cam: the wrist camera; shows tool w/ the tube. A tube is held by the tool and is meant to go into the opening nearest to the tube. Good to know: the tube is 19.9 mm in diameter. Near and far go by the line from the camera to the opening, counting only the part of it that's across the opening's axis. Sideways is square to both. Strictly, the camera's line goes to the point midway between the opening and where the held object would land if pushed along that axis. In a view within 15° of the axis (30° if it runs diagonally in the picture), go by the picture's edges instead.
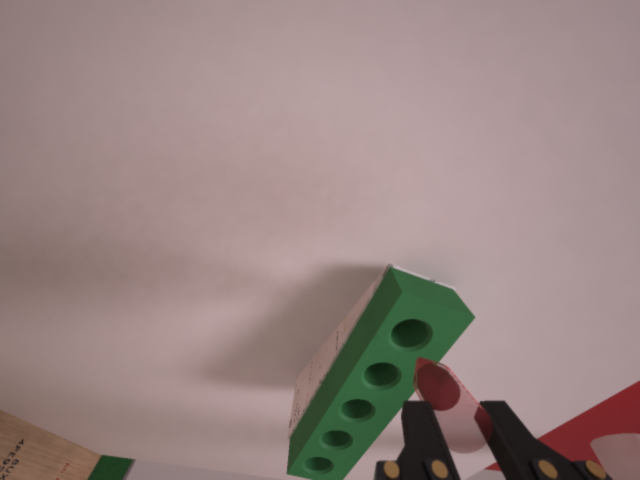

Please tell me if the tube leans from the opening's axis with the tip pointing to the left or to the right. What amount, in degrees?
left, 7°
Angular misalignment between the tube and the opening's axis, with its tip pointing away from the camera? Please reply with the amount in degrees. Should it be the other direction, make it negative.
18
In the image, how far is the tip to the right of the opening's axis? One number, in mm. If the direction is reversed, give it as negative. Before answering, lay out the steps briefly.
Tip at (420, 361), opening at (410, 336)
Gap along the axis ≈ 18.9 mm
Pushed straight in, it lands at (409, 335)
Its miss has a component of 0.7 px to the left
Scale that way ≈ 1.66 px/mm
Offset = 0.7 / 1.66 = 0.4 mm
=> -0.4
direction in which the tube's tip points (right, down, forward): [0.02, -0.09, 1.00]
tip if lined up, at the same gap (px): (421, 361)
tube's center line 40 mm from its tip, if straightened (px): (454, 443)
